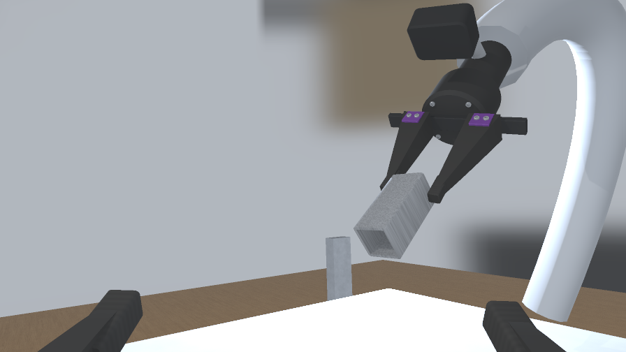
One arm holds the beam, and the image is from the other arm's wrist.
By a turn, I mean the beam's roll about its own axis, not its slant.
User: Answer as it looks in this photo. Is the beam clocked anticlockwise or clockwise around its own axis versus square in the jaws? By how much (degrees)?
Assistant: 15° anticlockwise
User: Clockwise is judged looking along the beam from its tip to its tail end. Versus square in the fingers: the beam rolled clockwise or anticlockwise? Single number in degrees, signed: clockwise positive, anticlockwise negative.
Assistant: -15
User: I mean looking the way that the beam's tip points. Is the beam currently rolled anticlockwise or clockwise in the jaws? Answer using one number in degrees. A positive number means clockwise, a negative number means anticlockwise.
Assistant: 15
